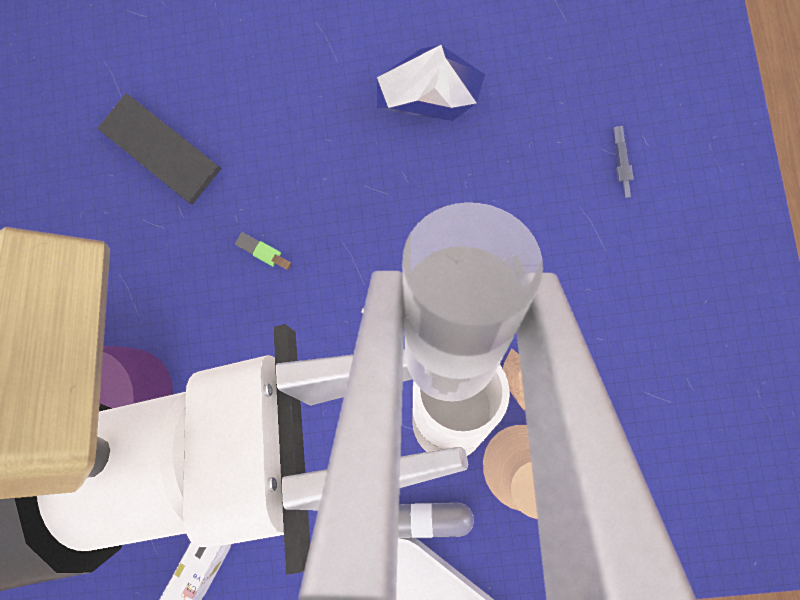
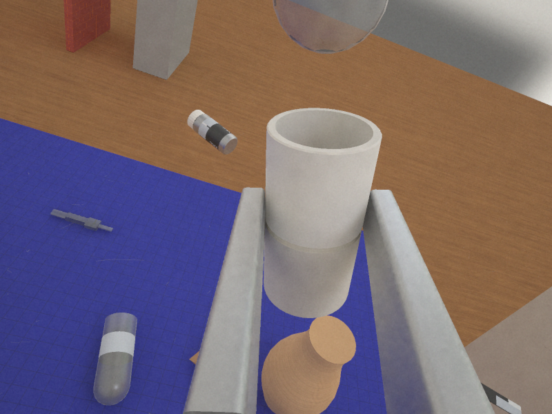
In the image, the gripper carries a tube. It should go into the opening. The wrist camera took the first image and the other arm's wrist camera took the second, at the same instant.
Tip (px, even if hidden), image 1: [448, 367]
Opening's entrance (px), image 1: [461, 389]
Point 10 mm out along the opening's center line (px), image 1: [464, 381]
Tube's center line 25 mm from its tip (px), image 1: [455, 337]
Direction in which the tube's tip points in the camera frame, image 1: [0.02, 0.41, 0.91]
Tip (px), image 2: [325, 51]
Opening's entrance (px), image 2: [323, 127]
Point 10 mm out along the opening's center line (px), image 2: [328, 90]
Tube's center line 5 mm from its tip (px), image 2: [327, 27]
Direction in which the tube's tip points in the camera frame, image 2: [-0.01, 0.82, 0.57]
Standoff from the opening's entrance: 0.0202 m
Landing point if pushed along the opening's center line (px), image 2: [316, 134]
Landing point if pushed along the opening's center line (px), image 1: [444, 384]
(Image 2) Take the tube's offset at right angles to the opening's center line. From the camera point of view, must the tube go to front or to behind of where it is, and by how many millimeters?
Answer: To behind, 5.3 mm
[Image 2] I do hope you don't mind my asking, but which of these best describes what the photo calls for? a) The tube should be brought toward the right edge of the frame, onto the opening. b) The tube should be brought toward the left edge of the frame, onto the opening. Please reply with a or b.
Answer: a
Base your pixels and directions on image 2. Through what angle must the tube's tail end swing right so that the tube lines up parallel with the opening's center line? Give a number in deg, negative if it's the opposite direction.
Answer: 1
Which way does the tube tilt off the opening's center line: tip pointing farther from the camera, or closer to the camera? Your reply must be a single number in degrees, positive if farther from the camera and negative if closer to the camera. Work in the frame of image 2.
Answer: 0
